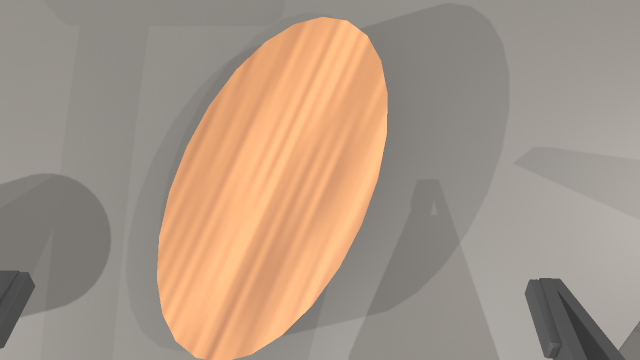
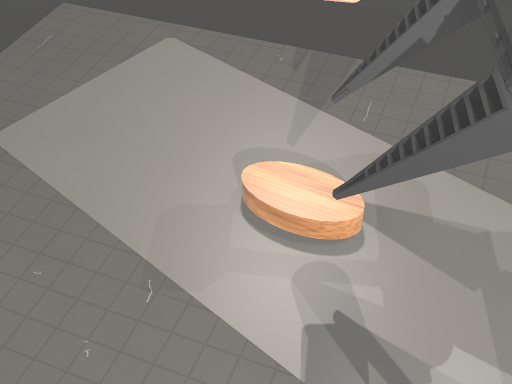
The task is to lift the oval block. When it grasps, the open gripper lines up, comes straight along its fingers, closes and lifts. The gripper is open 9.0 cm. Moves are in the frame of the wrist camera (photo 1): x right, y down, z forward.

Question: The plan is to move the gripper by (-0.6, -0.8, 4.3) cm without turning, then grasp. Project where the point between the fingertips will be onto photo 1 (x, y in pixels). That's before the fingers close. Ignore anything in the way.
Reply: (265, 221)

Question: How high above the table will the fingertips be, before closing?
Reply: 1.6 cm

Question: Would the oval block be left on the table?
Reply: No

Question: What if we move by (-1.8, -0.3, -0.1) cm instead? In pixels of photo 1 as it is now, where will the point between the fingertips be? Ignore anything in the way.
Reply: (178, 263)

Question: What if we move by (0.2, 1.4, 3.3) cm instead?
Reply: (296, 315)
